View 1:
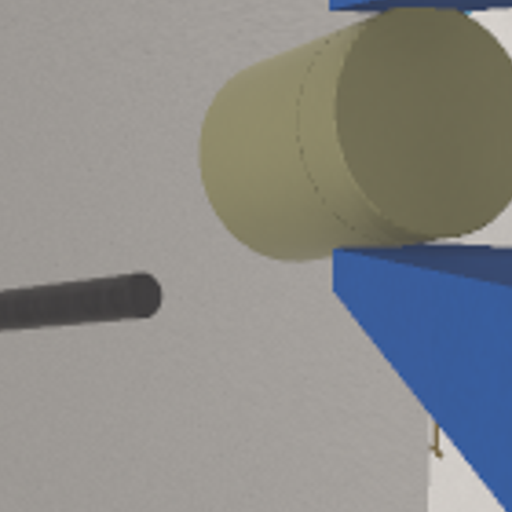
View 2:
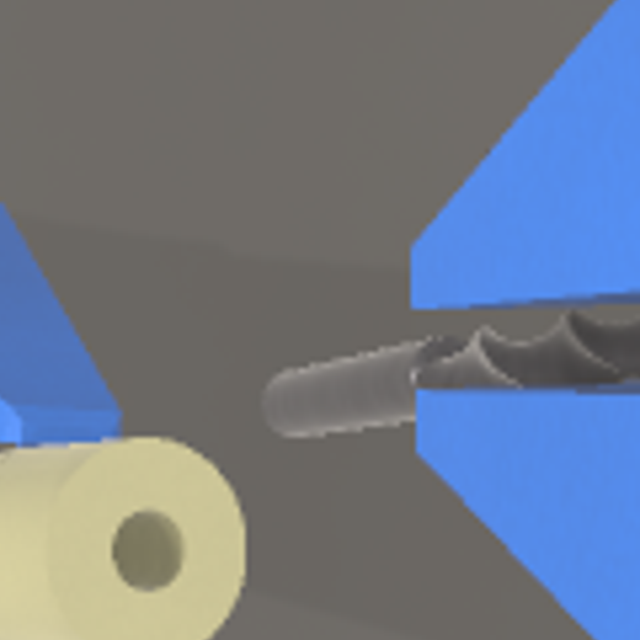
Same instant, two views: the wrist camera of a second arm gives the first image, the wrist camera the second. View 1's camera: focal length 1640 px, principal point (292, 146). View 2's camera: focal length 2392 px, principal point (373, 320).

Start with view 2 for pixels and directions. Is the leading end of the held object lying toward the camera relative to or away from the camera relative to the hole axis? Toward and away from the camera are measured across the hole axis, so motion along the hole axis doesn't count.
Toward
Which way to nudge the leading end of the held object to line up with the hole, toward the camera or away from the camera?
Away
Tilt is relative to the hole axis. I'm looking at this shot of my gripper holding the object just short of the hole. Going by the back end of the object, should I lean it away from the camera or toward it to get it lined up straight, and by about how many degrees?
Away from the camera, 13°
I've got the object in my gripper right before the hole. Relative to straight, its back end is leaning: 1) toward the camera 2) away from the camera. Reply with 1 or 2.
1
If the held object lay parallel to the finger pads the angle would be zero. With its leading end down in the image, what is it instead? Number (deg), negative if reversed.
+4
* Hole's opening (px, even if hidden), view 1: (292, 159)
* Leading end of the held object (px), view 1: (146, 295)
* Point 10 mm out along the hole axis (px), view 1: (243, 173)
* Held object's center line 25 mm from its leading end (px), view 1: (19, 309)
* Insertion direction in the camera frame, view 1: [0.48, -0.14, -0.87]
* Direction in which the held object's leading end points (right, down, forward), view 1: [0.66, -0.13, -0.74]
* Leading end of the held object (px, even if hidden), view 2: (291, 404)
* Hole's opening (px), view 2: (148, 550)
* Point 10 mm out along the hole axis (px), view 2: (207, 550)
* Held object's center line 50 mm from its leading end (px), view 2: (583, 350)
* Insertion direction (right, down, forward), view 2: [-0.55, 0.08, 0.83]
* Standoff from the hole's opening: 27.9 mm
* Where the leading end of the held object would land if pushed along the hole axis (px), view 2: (118, 422)
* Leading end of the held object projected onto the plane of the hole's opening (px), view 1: (269, 276)
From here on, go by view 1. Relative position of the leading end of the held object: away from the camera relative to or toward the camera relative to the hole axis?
Toward
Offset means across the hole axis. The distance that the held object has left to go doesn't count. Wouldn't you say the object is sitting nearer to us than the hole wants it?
Yes
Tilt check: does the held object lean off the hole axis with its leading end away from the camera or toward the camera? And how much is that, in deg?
Away, 13 degrees
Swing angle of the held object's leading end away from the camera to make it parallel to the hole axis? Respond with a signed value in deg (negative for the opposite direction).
-13
